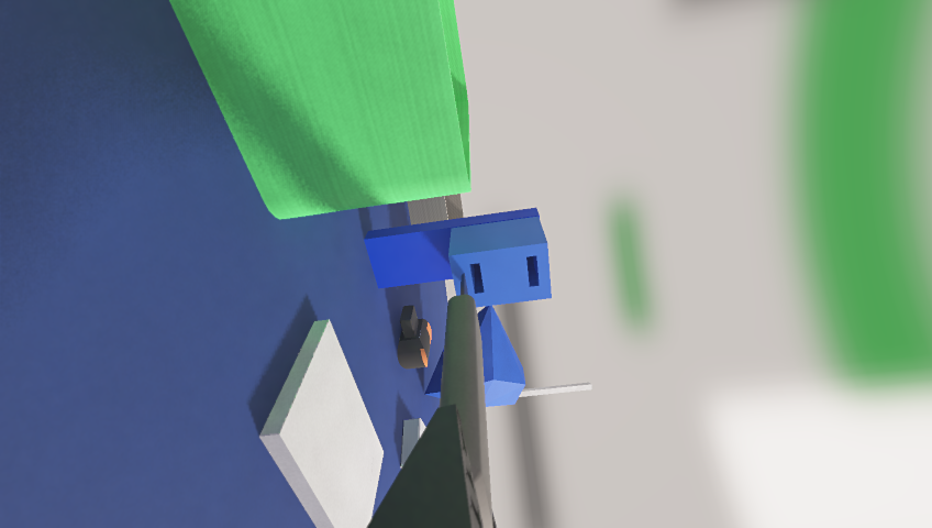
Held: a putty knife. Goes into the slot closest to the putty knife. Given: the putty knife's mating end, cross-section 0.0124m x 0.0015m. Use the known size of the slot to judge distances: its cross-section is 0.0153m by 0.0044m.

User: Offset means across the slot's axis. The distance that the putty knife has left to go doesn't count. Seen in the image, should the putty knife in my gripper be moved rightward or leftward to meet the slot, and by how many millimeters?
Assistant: Rightward, 5 mm
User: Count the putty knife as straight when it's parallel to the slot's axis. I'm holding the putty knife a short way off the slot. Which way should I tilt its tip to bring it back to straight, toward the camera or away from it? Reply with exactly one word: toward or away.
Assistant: toward
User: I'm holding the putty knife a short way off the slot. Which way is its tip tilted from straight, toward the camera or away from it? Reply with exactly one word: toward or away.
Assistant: away
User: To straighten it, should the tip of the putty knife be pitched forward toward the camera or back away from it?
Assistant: The tip should be pitched forward toward the camera.
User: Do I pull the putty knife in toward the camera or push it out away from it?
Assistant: Pull it in toward the camera, 1 mm.
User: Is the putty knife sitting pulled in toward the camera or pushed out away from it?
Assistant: Pushed out away from the camera, 1 mm.
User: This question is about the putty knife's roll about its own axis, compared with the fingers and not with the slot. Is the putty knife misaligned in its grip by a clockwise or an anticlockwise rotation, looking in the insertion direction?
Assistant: Clockwise
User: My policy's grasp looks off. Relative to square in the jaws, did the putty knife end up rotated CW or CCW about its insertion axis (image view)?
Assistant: CW
